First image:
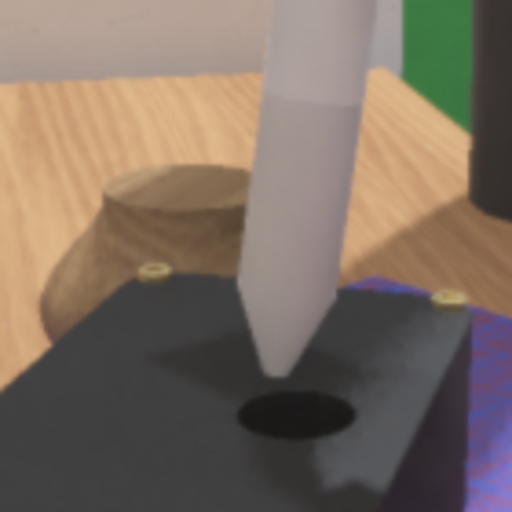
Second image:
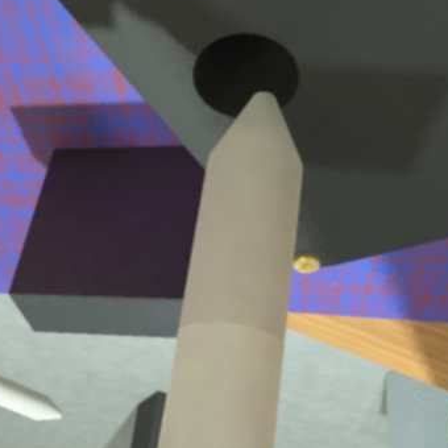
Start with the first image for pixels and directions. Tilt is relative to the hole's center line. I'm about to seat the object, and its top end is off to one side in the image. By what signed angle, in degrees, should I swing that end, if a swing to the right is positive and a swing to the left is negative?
-8°
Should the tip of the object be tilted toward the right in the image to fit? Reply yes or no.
yes
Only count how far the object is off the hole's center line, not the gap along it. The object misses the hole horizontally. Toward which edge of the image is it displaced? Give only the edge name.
left
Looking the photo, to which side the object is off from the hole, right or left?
Left
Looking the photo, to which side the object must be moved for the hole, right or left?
Right
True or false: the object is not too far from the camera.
False
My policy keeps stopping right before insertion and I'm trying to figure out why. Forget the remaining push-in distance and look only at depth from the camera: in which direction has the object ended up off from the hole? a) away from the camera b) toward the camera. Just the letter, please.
a
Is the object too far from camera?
Yes
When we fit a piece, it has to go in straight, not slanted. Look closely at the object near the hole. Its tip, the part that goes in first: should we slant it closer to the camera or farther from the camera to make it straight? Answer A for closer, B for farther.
B
